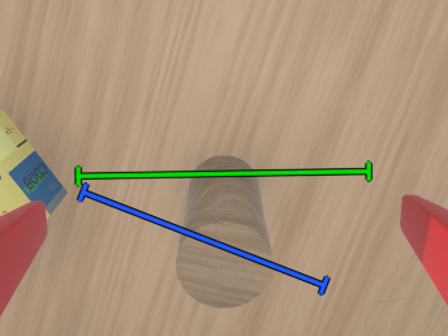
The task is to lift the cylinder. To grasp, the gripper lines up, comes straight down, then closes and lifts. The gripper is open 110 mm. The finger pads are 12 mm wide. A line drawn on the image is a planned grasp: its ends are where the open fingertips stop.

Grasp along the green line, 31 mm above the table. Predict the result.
It slips out as the fingers close.
